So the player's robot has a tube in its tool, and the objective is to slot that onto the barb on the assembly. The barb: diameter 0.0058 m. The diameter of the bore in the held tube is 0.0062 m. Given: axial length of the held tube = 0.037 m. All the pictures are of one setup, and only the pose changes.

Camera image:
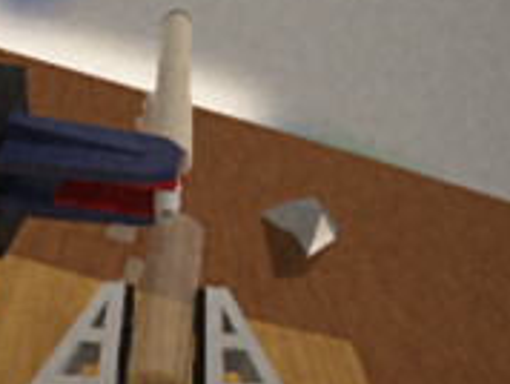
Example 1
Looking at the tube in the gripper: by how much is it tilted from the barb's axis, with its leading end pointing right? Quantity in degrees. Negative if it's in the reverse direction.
4
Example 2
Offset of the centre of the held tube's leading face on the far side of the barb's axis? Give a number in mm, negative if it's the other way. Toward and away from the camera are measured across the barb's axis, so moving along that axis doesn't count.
-4.6
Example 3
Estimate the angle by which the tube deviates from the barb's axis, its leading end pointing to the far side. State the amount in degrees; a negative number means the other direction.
-8
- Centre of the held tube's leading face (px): x=177, y=230
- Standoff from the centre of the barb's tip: 11.2 mm

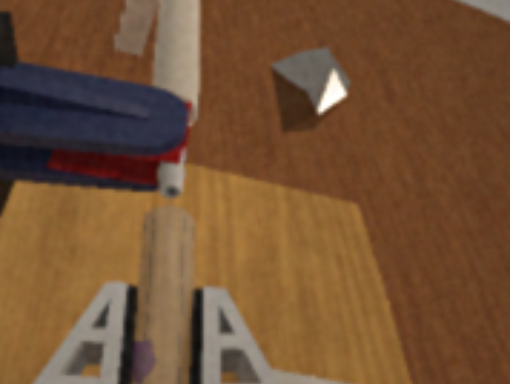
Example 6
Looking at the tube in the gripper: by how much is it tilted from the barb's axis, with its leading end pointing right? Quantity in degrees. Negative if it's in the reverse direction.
0
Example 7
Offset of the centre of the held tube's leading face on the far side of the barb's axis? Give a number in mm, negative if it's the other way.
0.0
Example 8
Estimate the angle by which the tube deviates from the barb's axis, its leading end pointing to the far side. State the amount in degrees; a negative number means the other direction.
0
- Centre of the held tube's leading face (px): x=168, y=220
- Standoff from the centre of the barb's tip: 7.3 mm

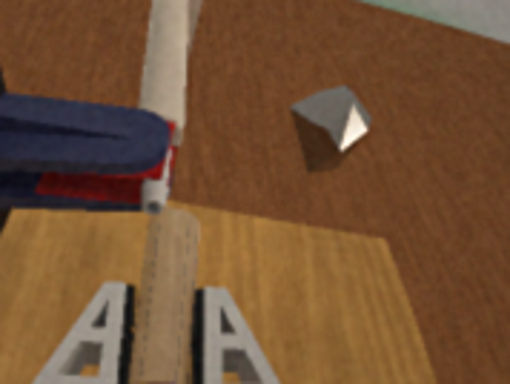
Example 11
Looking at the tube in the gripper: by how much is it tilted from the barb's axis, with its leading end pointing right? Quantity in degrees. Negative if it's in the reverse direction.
2
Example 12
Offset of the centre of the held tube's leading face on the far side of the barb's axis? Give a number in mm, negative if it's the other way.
-0.6
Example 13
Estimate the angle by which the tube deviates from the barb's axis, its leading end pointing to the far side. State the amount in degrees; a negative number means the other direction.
-2
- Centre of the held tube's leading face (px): x=173, y=223
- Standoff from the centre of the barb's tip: 4.4 mm

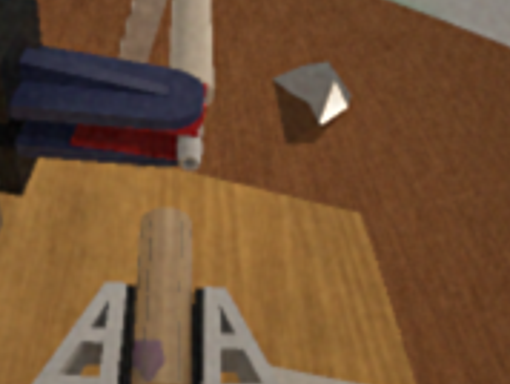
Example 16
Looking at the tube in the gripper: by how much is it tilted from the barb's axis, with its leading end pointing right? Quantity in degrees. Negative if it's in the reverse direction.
-1
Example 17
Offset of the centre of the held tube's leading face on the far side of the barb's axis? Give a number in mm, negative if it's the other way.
0.3
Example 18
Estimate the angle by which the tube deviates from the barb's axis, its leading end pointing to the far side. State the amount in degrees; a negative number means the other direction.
0
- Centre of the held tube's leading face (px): x=165, y=222
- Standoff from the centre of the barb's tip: 16.3 mm

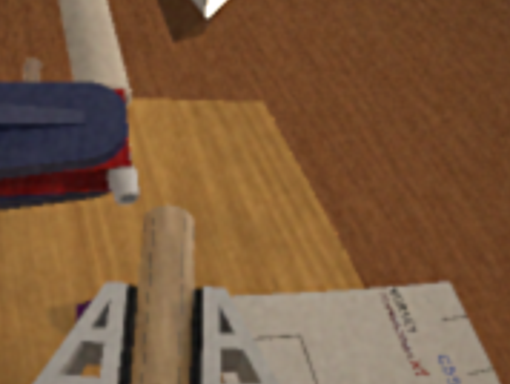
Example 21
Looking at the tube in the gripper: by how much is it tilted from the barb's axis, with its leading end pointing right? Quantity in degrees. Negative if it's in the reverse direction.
15
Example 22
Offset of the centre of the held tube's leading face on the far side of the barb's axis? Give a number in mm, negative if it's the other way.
9.6
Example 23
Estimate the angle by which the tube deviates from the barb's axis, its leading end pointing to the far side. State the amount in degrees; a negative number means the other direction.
11
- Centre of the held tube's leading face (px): x=168, y=220
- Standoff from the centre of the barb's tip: 1.6 mm
